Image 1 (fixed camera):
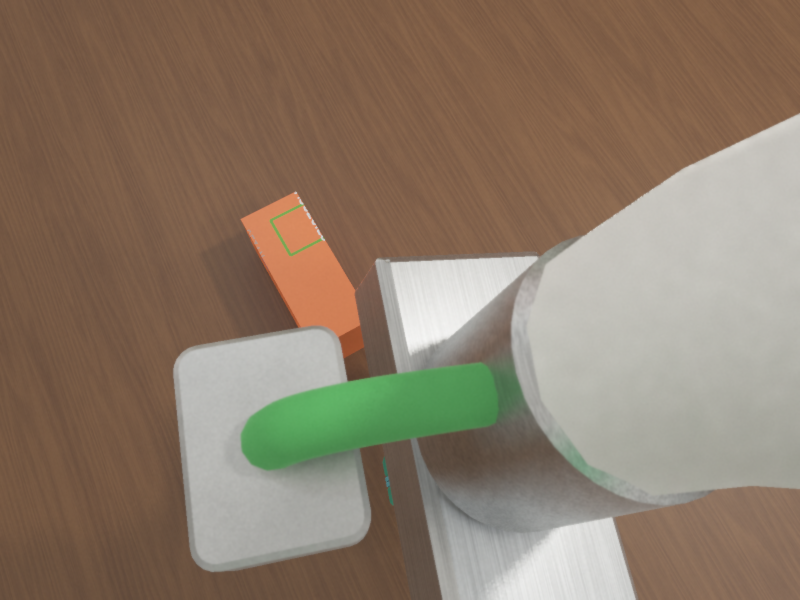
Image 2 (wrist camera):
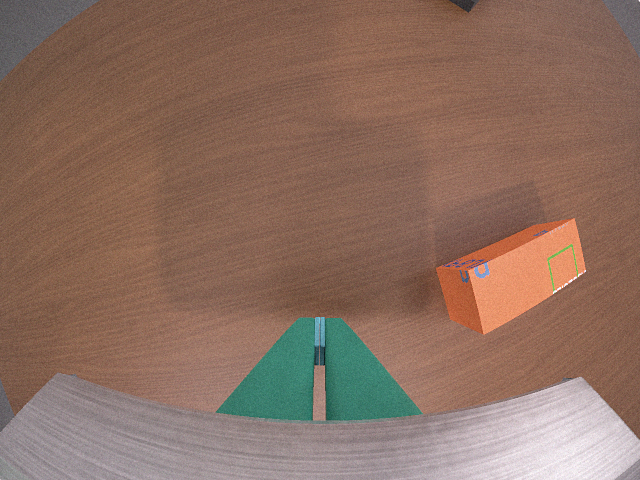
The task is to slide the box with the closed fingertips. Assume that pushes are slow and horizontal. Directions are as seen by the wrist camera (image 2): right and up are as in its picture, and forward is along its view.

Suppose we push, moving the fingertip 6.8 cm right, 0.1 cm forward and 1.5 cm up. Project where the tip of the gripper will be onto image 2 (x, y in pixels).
(468, 286)

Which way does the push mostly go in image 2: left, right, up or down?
right

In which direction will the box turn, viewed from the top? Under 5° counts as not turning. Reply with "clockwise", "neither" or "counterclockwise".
neither

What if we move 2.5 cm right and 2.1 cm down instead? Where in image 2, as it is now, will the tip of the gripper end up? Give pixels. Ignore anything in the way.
(374, 369)

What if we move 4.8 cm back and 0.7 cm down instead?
(319, 401)

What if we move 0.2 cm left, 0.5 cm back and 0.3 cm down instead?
(314, 337)

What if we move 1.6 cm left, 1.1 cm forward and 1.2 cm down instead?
(285, 343)

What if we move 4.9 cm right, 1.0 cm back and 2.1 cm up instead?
(440, 279)
